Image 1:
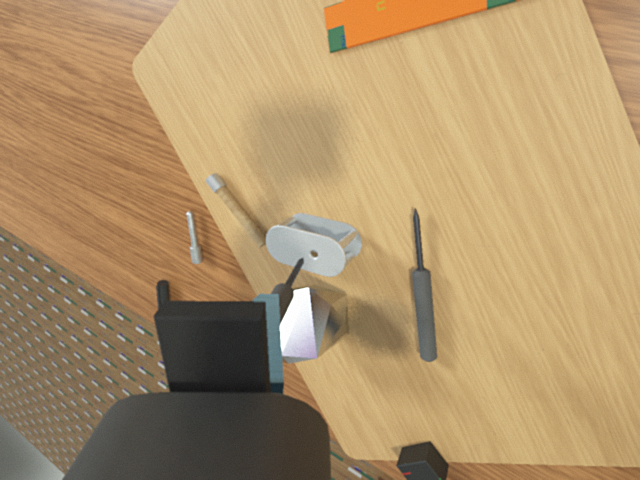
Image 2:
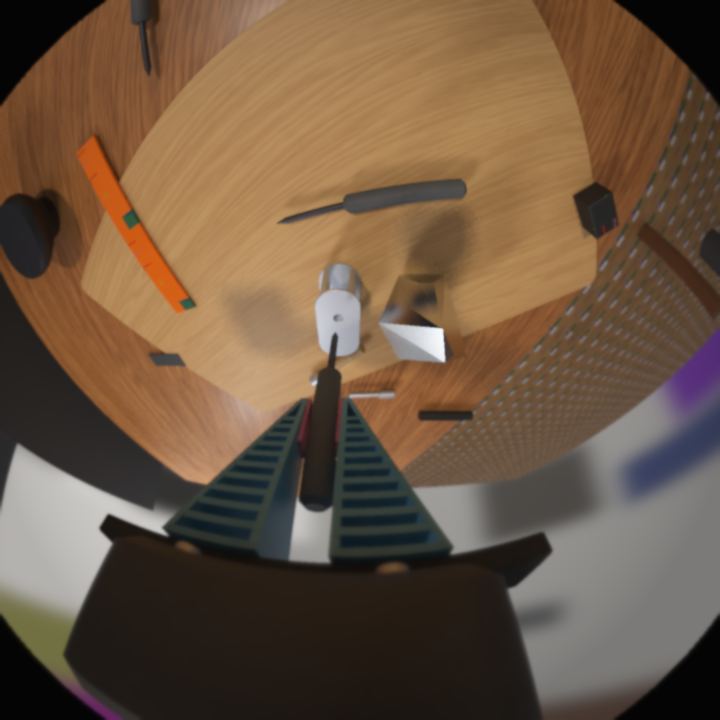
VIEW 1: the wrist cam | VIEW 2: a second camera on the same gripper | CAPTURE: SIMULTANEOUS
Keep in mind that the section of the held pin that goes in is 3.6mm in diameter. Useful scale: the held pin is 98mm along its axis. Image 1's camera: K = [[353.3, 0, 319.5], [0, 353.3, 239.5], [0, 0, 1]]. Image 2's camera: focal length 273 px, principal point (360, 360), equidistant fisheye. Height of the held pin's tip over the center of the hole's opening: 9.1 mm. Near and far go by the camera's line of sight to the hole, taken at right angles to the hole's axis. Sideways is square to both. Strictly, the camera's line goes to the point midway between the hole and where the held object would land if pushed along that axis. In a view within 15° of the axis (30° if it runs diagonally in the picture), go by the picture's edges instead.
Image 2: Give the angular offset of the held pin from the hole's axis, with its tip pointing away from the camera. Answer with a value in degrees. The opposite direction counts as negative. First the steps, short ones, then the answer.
If it were straight, the held pin would be seen about 46° from end-on
It's seen about 30° from end-on
Its rear end leans 46 - 30 = 16° closer to the camera, so its tip points farther from the camera
Answer: 16
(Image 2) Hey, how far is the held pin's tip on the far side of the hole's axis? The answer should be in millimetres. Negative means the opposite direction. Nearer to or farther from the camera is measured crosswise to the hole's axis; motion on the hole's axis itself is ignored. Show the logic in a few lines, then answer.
Image 2: tip at (335, 332), hole at (338, 318)
Image 1: tip at (303, 257), hole at (313, 254)
Let g be the gap along the axis, d the offset away from image 2's camera, and s the offset to the right in image 2
s ≈ -1.1 mm
In image 2 it looks 7.6 mm out along the axis: 0.68 g + 0.73 d = 7.6
In image 1 it looks -2.3 mm across the axis (down is positive): -0.79 d + 0.61 s = -2.3
Solving: g = 9.0 mm, d = 2.1 mm
Answer: 2.1
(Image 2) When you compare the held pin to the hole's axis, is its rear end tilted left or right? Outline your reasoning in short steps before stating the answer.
Tip at (335, 332)
50 mm back along its center line: (327, 394)
If it were straight, that would be at (331, 414)
The difference has a component of 4.4 px left
At about 2.39 px/mm, that's 4.4 / 2.39 = 1.8 mm
Its rear end leans asin(1.8 / 50) = 2° that way, so its tip points right
Answer: Left
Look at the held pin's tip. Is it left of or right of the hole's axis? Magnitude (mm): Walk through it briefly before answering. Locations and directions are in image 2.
Tip at (335, 332), hole at (338, 318)
Gap along the axis ≈ 9.1 mm
Pushed straight in, it lands at (336, 320)
Its miss has a component of 2.0 px left
Scale that way ≈ 1.76 px/mm
Offset = 2.0 / 1.76 = 1.1 mm
Answer: Left, 1.1 mm
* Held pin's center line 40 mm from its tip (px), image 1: (283, 294)
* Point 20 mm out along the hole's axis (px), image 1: (296, 268)
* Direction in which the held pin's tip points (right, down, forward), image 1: [0.19, -0.38, 0.90]
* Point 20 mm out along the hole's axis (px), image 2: (337, 344)
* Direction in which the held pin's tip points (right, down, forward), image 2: [-0.01, -0.58, 0.81]
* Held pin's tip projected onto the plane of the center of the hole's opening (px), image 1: (310, 251)
